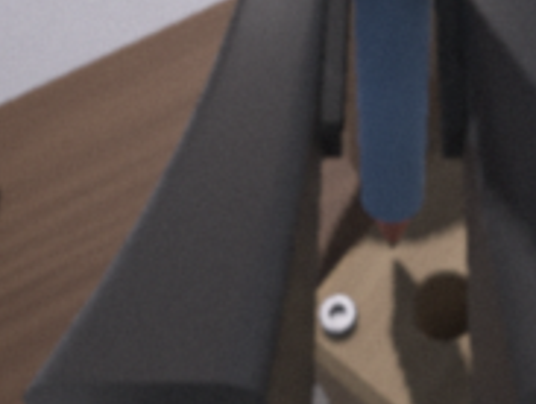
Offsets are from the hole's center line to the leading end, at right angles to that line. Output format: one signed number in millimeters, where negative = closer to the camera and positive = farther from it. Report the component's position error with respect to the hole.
8.9

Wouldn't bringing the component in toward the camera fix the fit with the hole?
Yes

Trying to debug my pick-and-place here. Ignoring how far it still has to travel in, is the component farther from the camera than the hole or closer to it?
Farther

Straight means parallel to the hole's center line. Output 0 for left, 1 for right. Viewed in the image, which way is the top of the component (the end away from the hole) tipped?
1

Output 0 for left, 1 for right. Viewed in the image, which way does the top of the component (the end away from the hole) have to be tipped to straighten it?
0

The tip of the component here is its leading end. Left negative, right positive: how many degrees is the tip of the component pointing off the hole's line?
-9°

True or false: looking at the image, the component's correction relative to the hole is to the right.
True

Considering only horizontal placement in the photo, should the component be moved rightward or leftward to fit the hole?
It should be moved rightward.

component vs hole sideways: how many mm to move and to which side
4.6 mm, right
